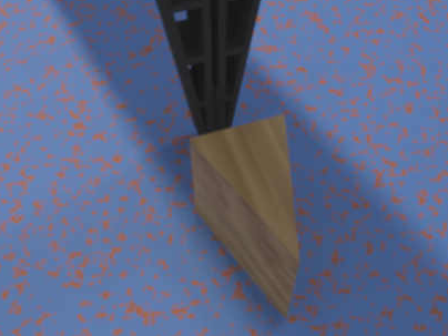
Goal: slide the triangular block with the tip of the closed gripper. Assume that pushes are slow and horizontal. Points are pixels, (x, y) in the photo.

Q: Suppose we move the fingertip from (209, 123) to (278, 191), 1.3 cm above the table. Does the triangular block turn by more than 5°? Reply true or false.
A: true
